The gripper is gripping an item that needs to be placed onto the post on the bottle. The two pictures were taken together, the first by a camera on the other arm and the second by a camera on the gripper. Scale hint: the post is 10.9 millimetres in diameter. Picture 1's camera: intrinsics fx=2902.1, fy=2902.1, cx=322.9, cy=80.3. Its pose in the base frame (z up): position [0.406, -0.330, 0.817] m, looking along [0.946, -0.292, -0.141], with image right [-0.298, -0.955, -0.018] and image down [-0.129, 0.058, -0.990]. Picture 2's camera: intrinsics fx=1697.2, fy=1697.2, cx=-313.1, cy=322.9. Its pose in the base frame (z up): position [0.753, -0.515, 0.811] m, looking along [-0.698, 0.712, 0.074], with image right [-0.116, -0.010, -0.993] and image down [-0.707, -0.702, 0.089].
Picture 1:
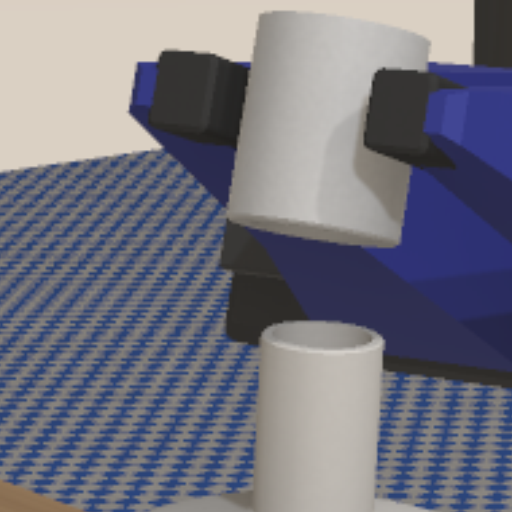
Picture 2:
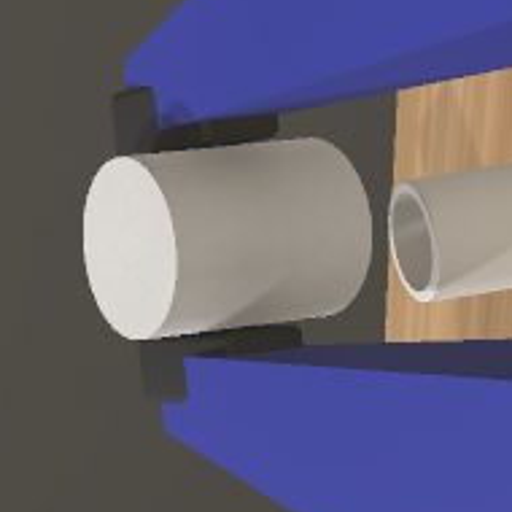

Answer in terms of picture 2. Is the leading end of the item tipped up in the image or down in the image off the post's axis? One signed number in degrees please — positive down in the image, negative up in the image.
+2
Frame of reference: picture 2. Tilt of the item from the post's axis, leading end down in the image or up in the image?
Down
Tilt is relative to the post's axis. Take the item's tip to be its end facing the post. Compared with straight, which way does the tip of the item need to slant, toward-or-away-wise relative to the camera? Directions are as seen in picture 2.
Toward the camera
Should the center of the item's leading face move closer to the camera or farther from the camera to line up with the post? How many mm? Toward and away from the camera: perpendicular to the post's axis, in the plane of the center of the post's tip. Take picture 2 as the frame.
2.1 mm farther
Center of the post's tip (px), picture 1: x=322, y=335
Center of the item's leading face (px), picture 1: x=312, y=233
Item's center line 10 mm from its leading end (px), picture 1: x=330, y=122
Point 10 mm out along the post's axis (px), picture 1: x=328, y=225
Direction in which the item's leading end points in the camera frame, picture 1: [-0.16, 0.98, -0.13]
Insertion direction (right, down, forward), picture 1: [-0.05, 0.99, 0.16]
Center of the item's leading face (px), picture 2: x=317, y=226
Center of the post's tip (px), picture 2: x=411, y=242
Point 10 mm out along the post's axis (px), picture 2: x=298, y=260
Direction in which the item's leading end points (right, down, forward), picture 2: [0.96, -0.11, 0.24]
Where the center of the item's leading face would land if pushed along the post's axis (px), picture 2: x=415, y=210
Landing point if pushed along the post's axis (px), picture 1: x=307, y=326
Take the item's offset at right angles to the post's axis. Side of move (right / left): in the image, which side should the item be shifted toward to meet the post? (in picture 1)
Right
